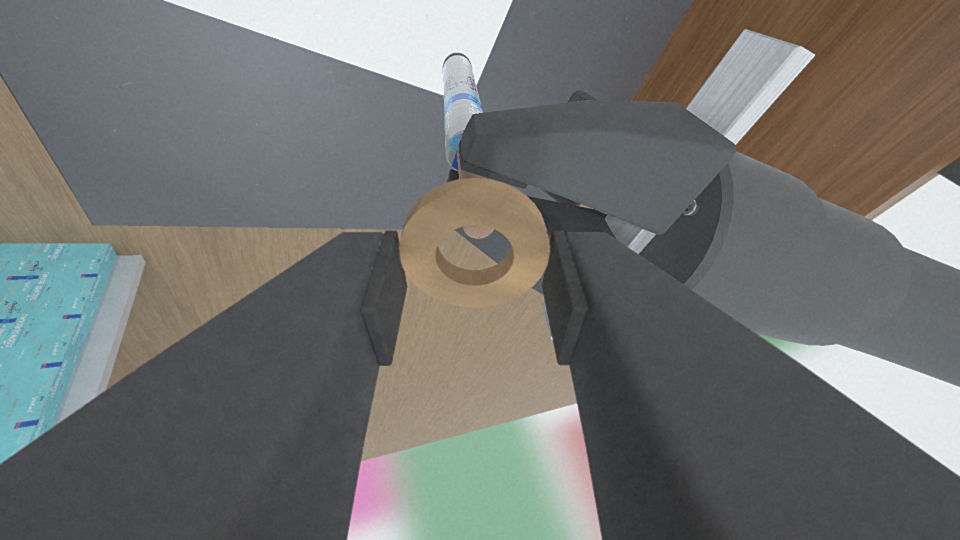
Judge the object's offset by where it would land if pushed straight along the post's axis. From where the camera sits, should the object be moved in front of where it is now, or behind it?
behind
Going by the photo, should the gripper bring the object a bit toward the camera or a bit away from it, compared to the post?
A bit away from the camera, 7 mm.
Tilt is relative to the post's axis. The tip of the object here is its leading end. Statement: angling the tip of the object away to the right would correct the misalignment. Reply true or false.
false
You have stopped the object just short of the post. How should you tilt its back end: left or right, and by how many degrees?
Right, 4°
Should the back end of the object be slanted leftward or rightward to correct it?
It should be slanted rightward.
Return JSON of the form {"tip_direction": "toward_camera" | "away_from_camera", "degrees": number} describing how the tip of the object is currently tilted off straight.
{"tip_direction": "away_from_camera", "degrees": 2}
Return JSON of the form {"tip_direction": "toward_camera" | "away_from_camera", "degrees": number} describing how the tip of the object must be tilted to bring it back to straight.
{"tip_direction": "toward_camera", "degrees": 2}
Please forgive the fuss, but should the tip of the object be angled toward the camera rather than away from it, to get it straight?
Yes
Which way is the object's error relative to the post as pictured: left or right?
Left
